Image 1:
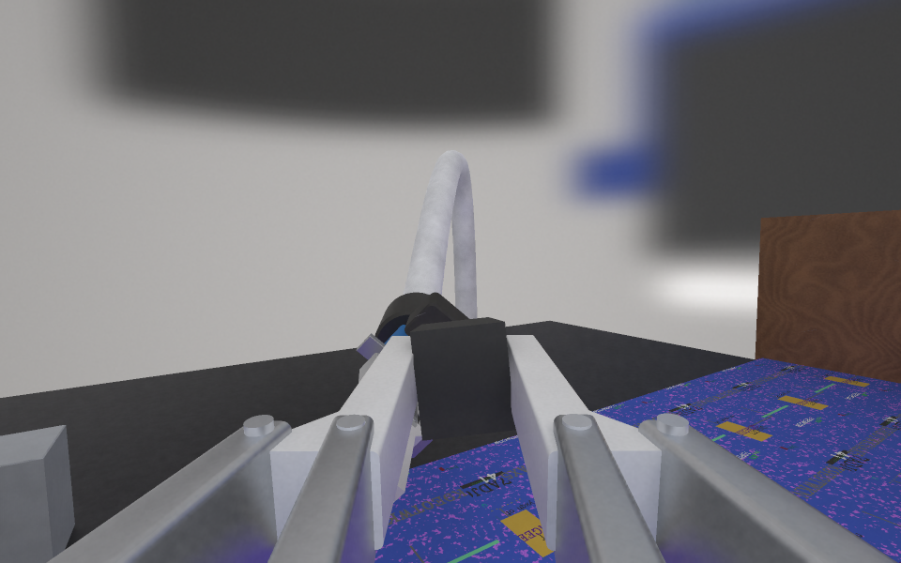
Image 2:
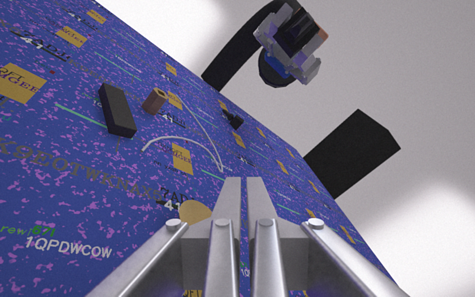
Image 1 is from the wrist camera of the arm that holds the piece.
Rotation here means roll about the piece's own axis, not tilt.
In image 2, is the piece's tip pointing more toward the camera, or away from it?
toward
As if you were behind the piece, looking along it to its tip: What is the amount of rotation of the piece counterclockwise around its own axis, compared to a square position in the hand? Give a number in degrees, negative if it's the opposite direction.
5.3
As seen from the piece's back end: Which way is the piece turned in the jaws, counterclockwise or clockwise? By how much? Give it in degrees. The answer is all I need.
5.3 degrees counterclockwise
